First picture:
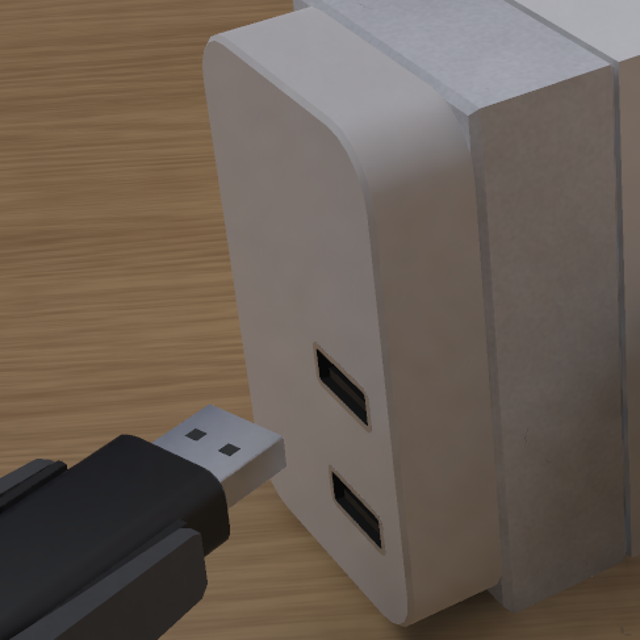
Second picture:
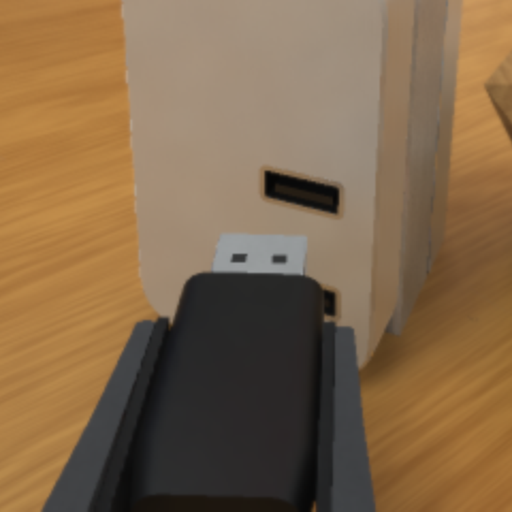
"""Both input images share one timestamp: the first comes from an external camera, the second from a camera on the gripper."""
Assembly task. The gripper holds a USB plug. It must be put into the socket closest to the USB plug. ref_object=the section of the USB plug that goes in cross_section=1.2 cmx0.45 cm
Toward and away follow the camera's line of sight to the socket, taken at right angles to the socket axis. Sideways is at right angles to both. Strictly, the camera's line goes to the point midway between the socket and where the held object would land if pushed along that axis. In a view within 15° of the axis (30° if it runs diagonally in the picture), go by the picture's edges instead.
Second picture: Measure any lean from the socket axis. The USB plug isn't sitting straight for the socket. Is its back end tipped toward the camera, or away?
Toward

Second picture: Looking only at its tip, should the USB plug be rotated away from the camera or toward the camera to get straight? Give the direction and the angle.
Toward the camera, 13°

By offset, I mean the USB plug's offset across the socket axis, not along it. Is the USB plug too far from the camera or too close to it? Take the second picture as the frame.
Too far from the camera, by 1.3 mm.

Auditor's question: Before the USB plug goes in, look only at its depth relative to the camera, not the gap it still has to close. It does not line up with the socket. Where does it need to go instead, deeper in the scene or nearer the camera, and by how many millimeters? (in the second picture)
Nearer the camera, 1.3 mm

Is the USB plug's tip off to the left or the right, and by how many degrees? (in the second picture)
The left, 17°

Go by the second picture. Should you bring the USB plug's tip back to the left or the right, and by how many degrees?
The right, 17°

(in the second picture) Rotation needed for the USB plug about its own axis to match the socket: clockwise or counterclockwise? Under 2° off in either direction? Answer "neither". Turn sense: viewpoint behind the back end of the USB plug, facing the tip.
neither

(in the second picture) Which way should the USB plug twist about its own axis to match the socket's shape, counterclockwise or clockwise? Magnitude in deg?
0°

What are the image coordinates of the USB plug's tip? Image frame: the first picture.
(248, 434)

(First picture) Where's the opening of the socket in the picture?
(341, 386)

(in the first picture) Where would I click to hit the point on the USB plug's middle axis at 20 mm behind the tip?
(123, 521)

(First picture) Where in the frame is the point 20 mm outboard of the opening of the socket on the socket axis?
(189, 446)

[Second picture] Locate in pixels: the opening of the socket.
(301, 192)

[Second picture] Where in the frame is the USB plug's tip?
(263, 247)

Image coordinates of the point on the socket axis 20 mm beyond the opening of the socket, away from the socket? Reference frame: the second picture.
(238, 270)

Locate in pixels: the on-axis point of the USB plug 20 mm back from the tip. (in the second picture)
(246, 350)

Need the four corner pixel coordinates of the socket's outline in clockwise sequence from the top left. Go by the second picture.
(264, 169), (339, 187), (338, 215), (264, 196)

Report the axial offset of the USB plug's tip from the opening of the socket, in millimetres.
12.6

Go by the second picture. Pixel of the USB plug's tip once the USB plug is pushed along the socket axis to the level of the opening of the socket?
(300, 200)

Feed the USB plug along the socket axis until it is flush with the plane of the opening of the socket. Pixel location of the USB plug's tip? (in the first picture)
(343, 396)

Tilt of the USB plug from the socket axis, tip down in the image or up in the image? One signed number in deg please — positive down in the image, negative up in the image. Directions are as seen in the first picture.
-11

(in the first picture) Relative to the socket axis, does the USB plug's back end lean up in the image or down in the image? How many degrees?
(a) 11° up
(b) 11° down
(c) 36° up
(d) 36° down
b

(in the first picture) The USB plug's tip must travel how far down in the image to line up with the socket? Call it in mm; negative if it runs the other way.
-1.2

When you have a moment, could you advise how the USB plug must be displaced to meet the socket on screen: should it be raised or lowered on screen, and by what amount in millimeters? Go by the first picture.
Raised, 1.2 mm

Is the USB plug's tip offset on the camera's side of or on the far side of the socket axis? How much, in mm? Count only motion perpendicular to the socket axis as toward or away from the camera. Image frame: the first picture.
1.0 mm to the far side

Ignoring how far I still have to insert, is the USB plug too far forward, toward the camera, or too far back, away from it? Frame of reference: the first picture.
It's too far back.
